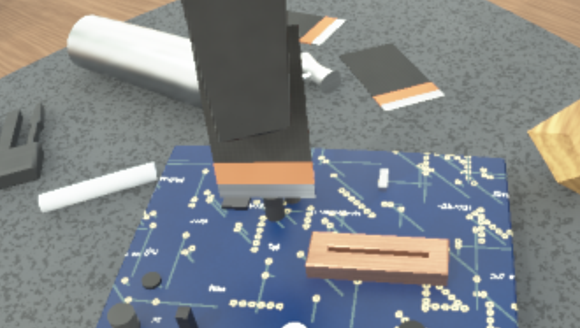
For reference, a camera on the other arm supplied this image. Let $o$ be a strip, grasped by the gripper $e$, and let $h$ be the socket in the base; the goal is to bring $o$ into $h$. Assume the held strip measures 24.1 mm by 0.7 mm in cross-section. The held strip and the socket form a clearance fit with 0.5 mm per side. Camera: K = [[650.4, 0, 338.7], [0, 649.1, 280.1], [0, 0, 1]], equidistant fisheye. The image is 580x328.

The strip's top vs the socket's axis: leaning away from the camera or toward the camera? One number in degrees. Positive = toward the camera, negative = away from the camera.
-9

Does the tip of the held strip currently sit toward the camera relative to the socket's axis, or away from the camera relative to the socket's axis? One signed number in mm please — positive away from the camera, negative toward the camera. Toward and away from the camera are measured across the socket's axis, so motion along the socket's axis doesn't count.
10.7

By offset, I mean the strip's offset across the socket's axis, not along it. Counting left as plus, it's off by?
26.0 mm

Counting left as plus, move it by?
-26.0 mm

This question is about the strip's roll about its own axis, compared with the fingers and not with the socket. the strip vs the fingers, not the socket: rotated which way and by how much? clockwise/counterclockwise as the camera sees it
clockwise, 22°

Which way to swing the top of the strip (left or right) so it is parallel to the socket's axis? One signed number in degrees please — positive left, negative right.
0

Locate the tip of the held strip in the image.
(267, 196)

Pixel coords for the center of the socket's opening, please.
(378, 251)

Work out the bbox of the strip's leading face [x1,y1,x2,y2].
[221, 195, 314, 197]

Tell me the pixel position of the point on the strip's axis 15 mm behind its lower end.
(259, 144)

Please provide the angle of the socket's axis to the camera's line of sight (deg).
42°

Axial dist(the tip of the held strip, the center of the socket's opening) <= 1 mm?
No

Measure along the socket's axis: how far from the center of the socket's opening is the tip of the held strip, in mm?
12.0 mm

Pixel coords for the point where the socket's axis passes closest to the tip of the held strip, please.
(378, 216)

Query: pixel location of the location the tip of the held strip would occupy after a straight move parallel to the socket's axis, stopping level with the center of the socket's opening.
(273, 230)
